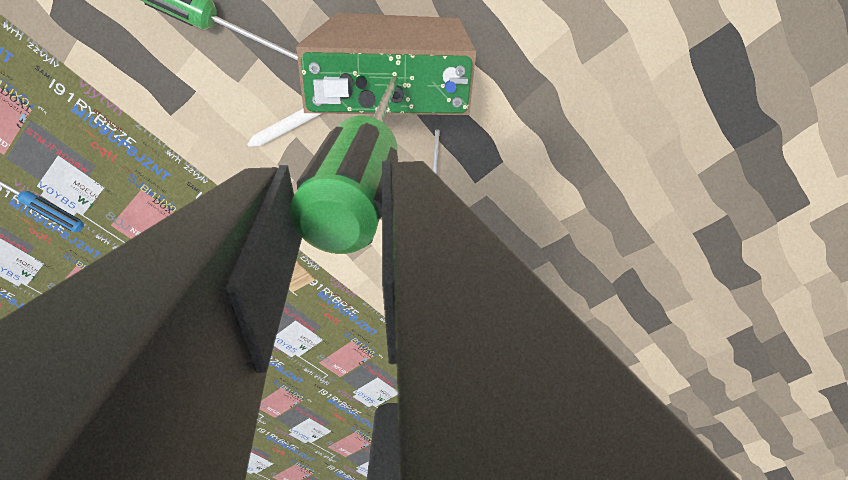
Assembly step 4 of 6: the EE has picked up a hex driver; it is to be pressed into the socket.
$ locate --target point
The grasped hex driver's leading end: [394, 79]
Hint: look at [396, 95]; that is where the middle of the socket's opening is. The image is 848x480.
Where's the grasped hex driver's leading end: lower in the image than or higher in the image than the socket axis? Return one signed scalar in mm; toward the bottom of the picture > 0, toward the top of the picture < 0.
-8.5

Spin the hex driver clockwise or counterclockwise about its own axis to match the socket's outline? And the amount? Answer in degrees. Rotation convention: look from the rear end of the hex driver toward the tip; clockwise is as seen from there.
Hard to tell from this view: probably between 27.0 deg clockwise and 5.0 deg counterclockwise. A closer look or another angle would help.

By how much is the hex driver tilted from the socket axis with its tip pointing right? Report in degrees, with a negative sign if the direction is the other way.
9.4
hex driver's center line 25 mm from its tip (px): [386, 99]
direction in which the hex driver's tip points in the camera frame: [0.08, -0.58, 0.81]
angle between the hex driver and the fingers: 8.2 deg
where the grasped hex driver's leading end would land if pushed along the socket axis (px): [394, 74]
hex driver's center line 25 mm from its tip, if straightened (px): [398, 98]
